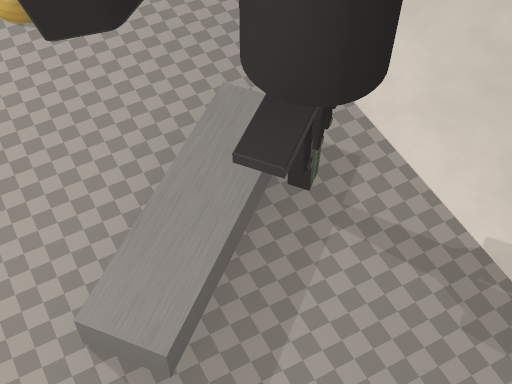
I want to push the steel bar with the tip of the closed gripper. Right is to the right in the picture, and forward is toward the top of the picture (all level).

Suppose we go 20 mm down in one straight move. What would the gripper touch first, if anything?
The table
